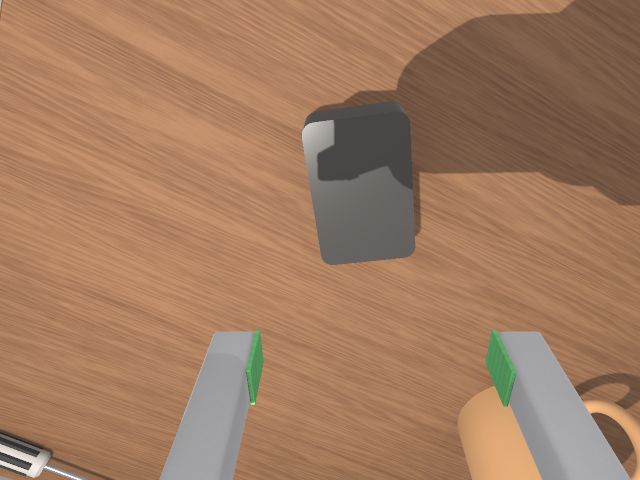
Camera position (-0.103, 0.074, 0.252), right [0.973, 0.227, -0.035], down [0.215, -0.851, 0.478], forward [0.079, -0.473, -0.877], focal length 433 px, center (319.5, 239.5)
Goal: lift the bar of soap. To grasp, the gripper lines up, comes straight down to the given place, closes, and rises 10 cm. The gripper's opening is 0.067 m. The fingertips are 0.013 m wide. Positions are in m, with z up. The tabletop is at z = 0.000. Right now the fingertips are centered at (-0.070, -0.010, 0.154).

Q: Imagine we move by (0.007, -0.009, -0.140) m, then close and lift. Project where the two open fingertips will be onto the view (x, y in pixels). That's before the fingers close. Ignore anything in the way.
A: (307, 195) and (420, 194)

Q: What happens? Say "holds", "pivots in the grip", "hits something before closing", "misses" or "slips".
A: holds

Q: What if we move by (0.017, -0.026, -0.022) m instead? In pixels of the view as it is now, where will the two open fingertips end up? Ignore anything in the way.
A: (303, 365) and (484, 365)

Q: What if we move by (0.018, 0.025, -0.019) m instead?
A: (339, 255) and (556, 254)

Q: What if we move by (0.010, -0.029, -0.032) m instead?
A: (288, 349) and (458, 350)
